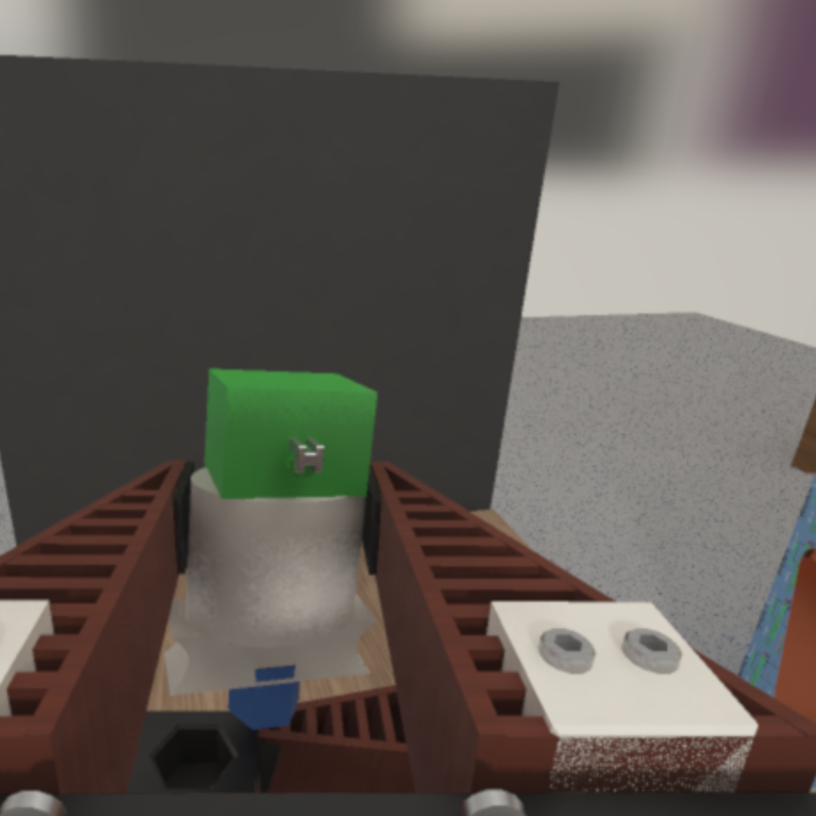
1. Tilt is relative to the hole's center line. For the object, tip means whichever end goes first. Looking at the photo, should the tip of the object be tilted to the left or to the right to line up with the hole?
To the right.
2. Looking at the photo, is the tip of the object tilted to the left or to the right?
To the left.
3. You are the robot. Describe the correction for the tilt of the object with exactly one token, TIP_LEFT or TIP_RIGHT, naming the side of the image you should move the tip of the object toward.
TIP_RIGHT
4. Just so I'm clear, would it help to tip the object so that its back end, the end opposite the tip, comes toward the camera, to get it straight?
Yes
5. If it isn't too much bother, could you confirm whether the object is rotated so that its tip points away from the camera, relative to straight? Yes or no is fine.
No
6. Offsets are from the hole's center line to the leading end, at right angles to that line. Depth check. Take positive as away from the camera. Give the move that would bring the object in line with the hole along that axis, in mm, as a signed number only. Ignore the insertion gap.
-5.8
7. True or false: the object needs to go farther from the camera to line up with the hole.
False
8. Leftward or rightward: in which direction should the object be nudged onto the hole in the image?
Leftward
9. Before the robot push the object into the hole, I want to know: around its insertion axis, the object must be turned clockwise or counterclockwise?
Clockwise
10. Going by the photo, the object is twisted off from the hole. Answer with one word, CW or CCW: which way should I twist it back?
CW
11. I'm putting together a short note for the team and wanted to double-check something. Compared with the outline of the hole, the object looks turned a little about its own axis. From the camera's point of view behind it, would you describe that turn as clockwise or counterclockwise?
Counterclockwise
